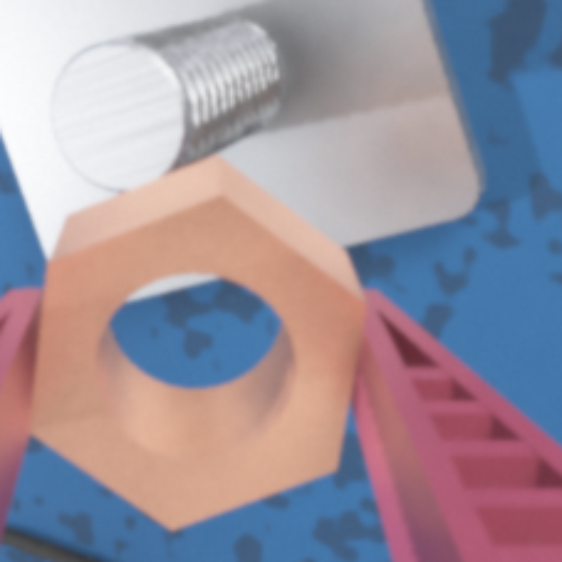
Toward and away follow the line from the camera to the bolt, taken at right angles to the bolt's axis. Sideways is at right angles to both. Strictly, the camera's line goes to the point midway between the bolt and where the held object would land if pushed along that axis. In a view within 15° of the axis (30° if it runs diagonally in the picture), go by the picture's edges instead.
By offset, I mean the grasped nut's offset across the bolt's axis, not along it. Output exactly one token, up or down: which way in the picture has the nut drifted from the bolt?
down
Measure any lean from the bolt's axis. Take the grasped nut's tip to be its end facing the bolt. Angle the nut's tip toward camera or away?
toward
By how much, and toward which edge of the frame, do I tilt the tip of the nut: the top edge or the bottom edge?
13° toward the bottom edge
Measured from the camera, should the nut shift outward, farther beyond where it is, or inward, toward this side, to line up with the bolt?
Outward
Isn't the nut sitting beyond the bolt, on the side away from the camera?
No
